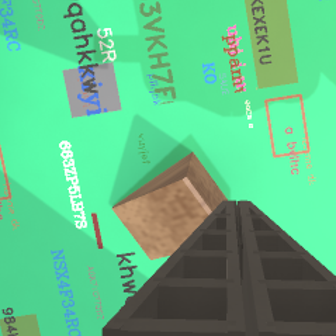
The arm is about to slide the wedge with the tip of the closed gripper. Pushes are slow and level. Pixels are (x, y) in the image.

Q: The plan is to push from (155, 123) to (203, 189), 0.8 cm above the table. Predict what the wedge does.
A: It slides, and turns clockwise by about 50° (seen from above).

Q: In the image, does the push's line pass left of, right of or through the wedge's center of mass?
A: Right of it

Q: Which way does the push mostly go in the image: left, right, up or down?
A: down
